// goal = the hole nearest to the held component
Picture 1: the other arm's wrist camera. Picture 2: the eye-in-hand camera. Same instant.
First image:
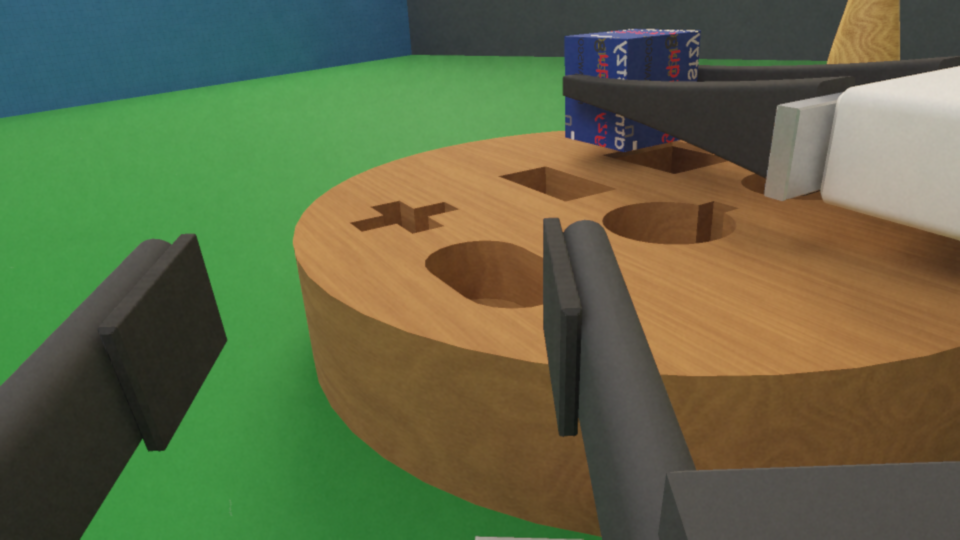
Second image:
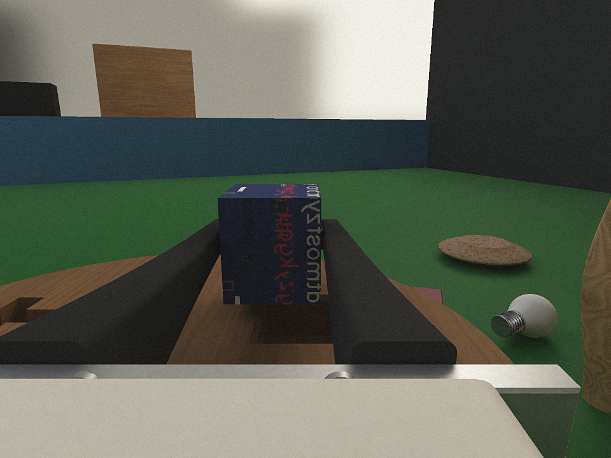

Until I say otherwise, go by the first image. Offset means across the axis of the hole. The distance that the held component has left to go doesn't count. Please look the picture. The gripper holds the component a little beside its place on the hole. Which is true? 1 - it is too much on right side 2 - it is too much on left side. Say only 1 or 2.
2
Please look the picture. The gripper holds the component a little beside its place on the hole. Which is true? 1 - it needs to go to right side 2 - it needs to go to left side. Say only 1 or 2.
1
